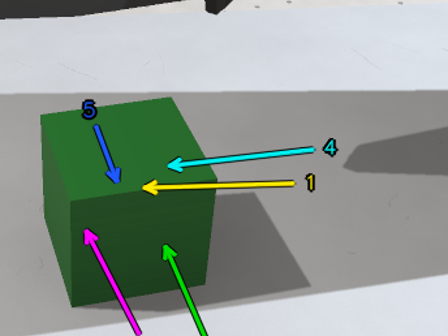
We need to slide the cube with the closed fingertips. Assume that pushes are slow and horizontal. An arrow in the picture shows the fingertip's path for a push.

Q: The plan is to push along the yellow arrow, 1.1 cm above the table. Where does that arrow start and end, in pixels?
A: From (292, 183) to (145, 187)

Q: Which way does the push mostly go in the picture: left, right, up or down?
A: left

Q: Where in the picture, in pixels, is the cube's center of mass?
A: (122, 199)

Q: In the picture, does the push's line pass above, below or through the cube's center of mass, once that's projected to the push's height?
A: Above it

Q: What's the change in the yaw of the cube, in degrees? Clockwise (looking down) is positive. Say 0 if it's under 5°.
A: -23
